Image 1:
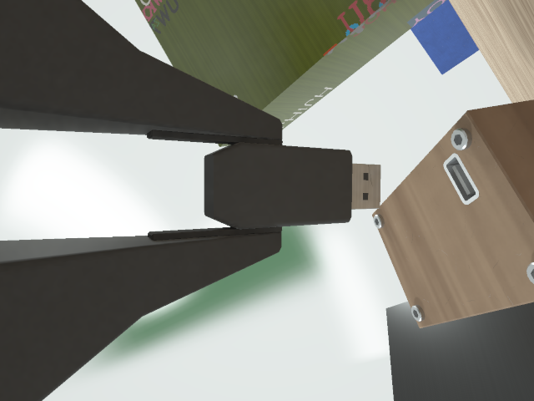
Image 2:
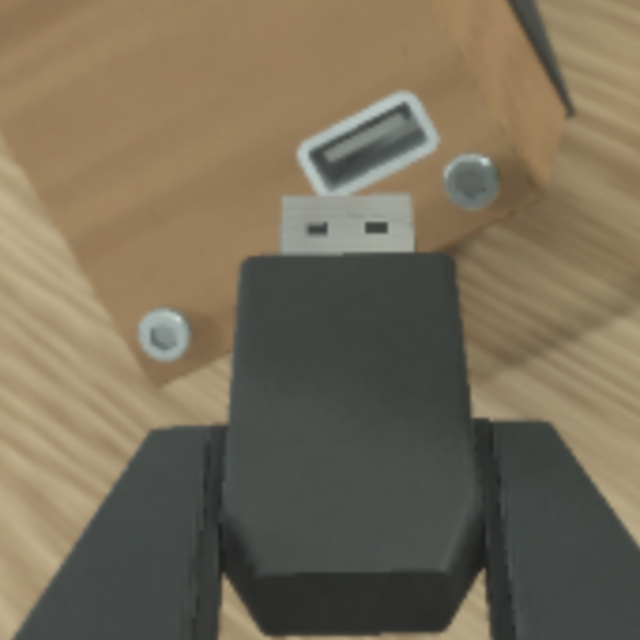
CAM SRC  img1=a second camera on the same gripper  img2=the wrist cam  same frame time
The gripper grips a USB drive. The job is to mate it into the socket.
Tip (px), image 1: (375, 186)
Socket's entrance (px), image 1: (460, 178)
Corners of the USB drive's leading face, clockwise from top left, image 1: (369, 165), (381, 164), (380, 208), (368, 207)
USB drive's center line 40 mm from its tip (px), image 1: (244, 186)
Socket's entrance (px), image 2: (367, 147)
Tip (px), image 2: (346, 214)
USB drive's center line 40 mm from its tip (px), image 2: (352, 517)
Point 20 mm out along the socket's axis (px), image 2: (332, 198)
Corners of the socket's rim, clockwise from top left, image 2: (305, 152), (406, 100), (429, 141), (329, 193)
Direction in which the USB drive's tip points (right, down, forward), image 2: [-0.01, -0.52, 0.86]
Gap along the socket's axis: 27.1 mm
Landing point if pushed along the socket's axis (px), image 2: (392, 142)
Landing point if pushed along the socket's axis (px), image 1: (457, 169)

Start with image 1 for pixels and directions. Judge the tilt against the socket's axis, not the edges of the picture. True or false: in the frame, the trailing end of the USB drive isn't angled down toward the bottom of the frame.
True

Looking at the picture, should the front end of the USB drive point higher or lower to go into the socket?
higher

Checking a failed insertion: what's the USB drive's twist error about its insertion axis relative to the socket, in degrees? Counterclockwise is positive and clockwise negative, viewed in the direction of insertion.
-30.4°

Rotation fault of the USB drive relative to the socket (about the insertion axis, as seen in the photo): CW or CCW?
CW

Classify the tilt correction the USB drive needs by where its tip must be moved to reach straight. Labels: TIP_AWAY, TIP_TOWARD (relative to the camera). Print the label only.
TIP_TOWARD

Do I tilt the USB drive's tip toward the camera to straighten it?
Yes.

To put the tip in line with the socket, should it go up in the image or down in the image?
Down

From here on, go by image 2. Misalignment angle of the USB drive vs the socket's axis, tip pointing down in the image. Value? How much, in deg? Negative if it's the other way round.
-16.4

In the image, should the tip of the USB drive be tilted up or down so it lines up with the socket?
down

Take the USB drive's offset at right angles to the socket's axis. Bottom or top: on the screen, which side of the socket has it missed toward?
top
